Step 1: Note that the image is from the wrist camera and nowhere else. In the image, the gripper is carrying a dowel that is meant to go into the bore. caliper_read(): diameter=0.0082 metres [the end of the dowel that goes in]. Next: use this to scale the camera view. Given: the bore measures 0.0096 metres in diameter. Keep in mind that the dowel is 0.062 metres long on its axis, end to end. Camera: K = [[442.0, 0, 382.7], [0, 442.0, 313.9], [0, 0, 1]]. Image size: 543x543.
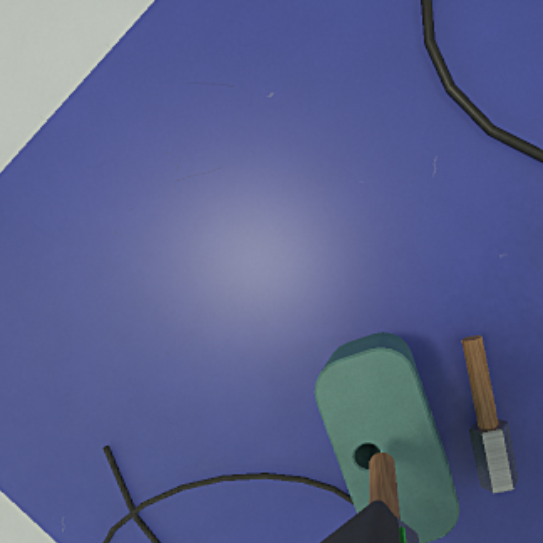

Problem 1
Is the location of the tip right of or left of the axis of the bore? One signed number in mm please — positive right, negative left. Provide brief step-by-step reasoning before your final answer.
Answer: Tip at [382, 464], bore at [367, 457]
Gap along the axis ≈ 13.0 mm
Pushed straight in, it lands at [383, 446]
Its miss has a component of 14.1 px right
Scale that way ≈ 2.85 px/mm
Offset = 14.1 / 2.85 = 4.9 mm
Answer: 4.9
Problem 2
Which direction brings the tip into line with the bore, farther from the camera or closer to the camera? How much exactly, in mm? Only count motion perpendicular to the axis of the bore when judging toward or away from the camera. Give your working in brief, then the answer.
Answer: Tip at [382, 464], bore at [367, 457]
Gap along the axis ≈ 13.0 mm
Pushed straight in, it lands at [383, 446]
Its miss has a component of 11.7 px closer to the camera
Scale that way ≈ 2.71 px/mm
Offset = 11.7 / 2.71 = 4.3 mm
Answer: 4.3 mm farther
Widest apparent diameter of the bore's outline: 27 px
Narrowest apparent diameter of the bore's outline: 26 px
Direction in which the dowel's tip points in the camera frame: [-0.03, -0.18, 0.98]
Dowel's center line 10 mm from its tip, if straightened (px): [381, 479]
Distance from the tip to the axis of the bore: 6.6 mm
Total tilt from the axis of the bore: 4 degrees
